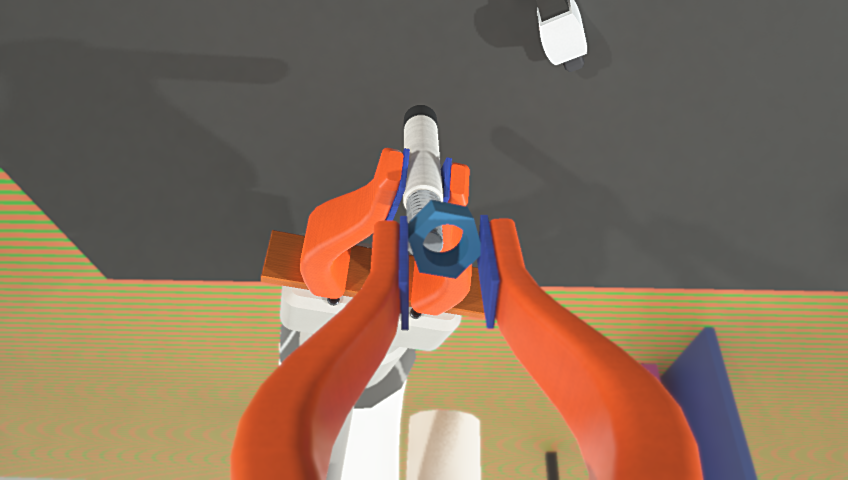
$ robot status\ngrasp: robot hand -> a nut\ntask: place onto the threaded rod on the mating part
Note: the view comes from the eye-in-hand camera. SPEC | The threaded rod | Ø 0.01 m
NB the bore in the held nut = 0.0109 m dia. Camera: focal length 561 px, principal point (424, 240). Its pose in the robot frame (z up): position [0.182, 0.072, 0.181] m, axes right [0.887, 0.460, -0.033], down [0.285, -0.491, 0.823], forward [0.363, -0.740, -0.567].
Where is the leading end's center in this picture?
(441, 232)

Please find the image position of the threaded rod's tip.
(425, 245)

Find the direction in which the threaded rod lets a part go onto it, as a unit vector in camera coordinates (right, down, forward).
[-0.02, -0.64, 0.77]

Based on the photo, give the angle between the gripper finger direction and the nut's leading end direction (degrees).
17

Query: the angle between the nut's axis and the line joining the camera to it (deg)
24

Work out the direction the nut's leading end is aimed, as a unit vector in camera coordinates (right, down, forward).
[-0.11, -0.40, 0.91]

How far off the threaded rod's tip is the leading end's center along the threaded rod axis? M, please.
0.0031 m

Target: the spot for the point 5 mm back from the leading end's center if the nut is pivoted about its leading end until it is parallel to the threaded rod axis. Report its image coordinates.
(442, 245)

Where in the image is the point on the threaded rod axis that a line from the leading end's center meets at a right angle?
(425, 253)

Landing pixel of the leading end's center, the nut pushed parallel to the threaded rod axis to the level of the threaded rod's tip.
(440, 224)

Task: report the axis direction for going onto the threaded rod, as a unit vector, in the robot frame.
[0.08, -0.26, -0.96]

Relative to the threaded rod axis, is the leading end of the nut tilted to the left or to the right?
left

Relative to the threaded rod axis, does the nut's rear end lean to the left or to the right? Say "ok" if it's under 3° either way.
right

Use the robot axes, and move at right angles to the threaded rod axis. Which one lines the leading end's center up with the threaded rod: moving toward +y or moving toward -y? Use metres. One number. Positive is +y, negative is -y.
-0.0076

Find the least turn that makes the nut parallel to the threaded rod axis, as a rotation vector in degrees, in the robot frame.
[17, 3, 0]

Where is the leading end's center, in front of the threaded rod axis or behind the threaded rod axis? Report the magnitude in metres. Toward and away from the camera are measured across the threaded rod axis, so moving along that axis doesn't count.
0.0066 m in front

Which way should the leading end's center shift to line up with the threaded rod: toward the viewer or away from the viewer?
away

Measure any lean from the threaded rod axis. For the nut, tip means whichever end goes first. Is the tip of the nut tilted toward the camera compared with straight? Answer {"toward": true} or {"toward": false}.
{"toward": false}

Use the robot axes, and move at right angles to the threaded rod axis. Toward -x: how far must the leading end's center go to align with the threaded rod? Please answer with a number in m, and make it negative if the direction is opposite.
0.0004
